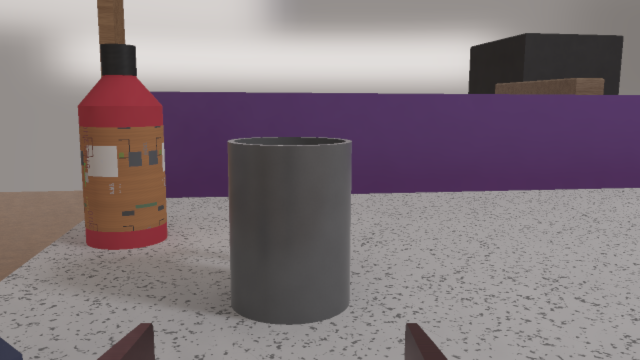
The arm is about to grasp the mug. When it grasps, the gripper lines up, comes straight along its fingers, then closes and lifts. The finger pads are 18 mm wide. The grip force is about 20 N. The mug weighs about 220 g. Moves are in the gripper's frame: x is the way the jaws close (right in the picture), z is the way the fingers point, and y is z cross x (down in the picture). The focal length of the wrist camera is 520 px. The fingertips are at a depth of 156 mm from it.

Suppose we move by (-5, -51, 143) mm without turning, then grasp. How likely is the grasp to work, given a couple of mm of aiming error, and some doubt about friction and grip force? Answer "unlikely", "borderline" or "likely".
borderline

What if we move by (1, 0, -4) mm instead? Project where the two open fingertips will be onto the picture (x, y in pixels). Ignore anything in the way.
(152, 355) and (409, 355)
